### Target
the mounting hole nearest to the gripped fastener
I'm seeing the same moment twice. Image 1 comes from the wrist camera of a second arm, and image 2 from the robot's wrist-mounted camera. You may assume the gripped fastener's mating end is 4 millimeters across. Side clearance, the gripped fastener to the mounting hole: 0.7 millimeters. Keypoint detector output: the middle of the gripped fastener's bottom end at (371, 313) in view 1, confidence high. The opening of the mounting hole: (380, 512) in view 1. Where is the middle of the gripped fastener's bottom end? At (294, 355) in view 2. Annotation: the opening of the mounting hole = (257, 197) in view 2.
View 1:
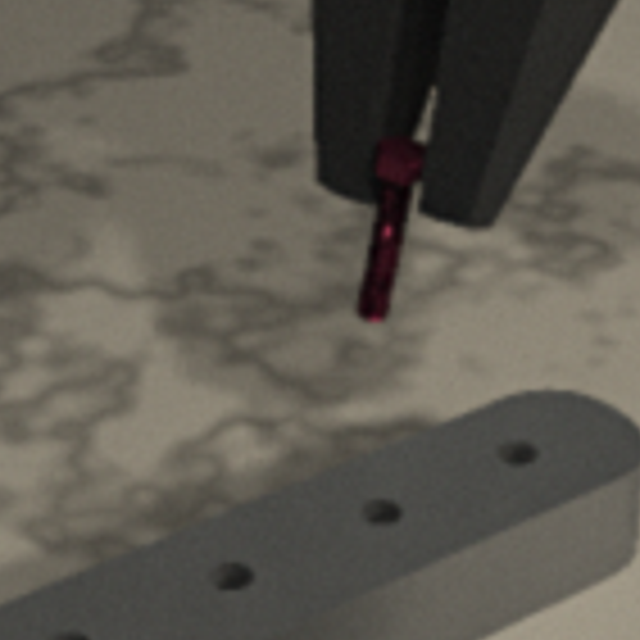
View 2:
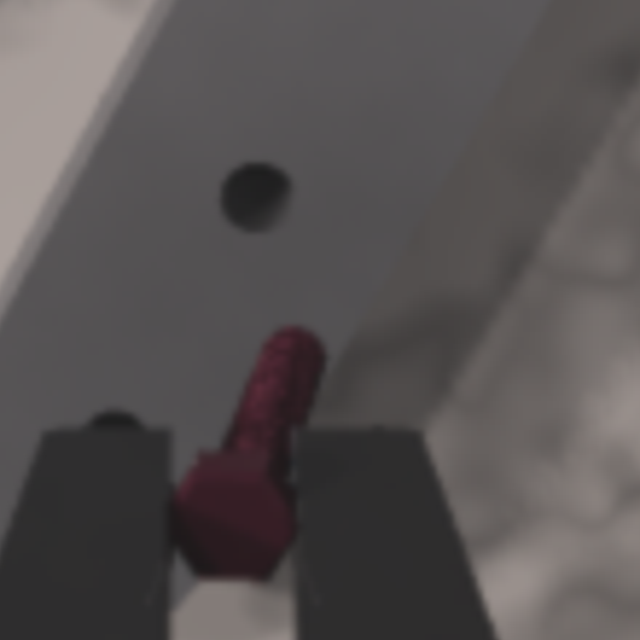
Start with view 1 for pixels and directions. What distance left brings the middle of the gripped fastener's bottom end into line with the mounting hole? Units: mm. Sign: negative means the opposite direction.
-2
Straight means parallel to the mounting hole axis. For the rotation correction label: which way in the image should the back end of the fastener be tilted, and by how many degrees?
Left, 8.6°
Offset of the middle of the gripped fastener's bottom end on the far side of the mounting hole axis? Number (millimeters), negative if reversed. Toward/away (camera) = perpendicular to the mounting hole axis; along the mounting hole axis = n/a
+1
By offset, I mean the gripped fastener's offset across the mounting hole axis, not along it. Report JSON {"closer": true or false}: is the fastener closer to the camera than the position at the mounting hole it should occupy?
{"closer": false}
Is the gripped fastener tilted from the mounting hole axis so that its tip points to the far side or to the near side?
far side
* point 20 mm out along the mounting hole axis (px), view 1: (383, 375)
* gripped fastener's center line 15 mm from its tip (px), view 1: (393, 207)
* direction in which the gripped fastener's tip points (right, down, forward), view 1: [-0.17, 0.82, 0.54]
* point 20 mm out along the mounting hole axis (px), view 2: (261, 300)
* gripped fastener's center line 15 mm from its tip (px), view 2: (254, 462)
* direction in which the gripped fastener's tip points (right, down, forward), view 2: [0.17, -0.19, 0.97]
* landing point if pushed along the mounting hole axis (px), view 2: (283, 203)
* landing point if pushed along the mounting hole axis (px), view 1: (367, 506)
